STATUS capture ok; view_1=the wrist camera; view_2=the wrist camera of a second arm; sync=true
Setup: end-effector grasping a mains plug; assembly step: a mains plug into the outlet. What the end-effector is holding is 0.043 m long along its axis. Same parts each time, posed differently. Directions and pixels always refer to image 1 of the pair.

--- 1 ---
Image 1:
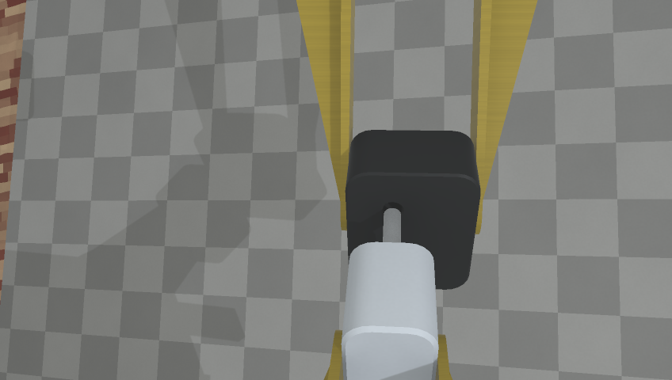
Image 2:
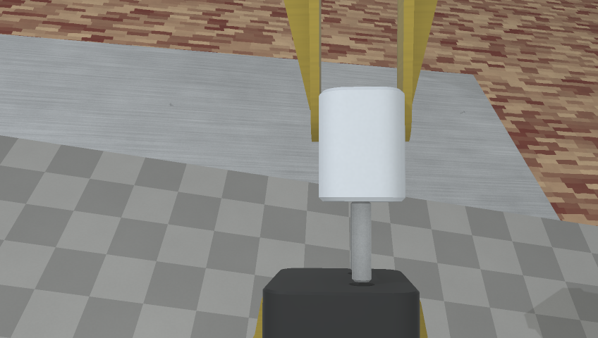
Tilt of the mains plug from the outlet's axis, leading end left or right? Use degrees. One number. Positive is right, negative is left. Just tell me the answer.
0
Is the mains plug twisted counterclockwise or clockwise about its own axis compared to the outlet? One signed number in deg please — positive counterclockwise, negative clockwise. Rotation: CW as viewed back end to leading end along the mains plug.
0
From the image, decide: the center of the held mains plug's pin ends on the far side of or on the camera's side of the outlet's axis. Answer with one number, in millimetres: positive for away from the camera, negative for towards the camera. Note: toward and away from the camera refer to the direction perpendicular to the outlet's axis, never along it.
0.3
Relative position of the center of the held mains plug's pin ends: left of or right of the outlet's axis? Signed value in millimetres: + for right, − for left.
0.0
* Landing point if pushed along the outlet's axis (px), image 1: (391, 238)

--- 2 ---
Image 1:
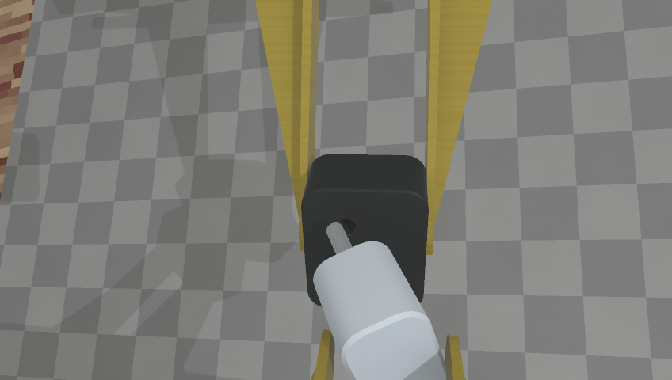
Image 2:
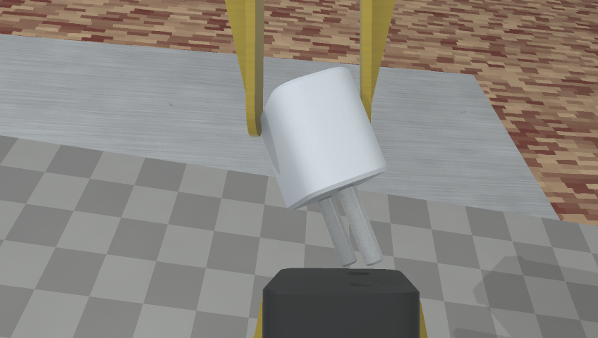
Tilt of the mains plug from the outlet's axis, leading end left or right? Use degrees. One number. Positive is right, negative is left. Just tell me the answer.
-21
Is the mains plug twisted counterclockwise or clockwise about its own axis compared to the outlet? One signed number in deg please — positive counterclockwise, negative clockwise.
17
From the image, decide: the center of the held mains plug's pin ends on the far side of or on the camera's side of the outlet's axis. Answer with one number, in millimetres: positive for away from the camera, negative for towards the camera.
-3.7
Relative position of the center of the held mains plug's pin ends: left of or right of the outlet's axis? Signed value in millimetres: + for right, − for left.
-0.6
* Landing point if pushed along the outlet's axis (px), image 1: (346, 244)

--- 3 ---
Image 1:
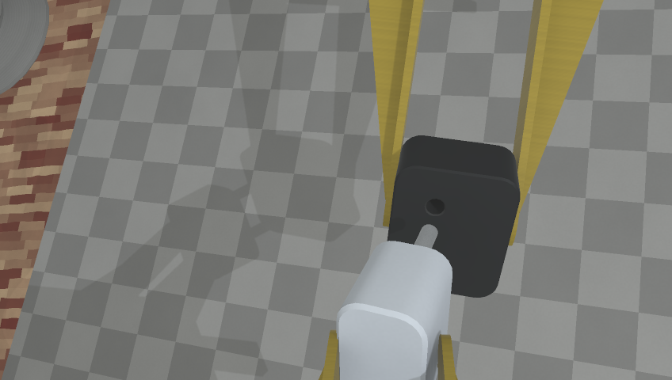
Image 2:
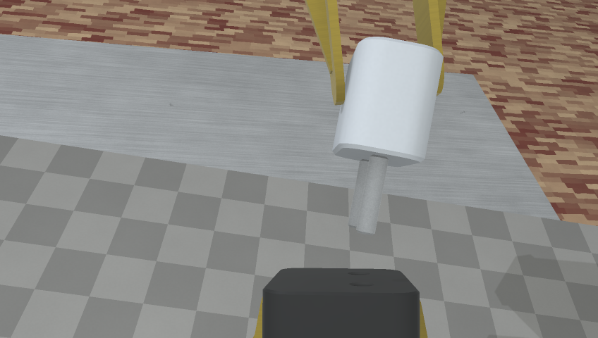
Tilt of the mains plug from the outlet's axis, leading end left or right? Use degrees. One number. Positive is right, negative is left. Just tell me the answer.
11
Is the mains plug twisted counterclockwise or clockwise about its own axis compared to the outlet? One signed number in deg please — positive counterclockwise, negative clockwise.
5
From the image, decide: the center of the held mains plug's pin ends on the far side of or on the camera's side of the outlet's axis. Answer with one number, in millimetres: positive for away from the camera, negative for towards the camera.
0.0
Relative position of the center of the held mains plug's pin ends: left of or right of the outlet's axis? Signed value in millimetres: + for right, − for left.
0.0
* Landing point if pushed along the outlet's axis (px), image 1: (430, 235)
